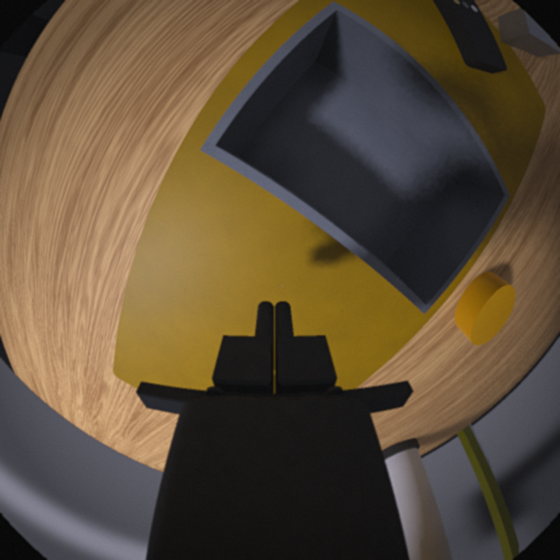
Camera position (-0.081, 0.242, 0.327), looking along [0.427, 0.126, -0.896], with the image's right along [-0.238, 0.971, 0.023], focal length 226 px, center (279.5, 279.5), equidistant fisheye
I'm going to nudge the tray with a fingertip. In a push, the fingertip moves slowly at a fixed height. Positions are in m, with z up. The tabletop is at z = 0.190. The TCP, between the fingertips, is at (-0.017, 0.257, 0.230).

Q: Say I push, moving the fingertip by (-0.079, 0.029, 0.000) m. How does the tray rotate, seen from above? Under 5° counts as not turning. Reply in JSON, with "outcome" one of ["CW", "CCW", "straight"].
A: {"outcome": "straight"}

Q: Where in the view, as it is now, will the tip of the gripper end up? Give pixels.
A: (379, 171)

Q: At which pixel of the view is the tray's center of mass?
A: (371, 162)

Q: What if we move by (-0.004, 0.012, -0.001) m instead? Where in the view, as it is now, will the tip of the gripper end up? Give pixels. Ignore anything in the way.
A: (299, 307)

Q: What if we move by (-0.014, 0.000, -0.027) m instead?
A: (279, 264)

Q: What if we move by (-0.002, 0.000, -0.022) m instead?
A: (275, 286)

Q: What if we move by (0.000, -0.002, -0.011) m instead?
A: (270, 298)

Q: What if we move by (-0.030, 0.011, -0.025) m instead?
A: (305, 245)

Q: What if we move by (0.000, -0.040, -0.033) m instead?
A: (213, 268)
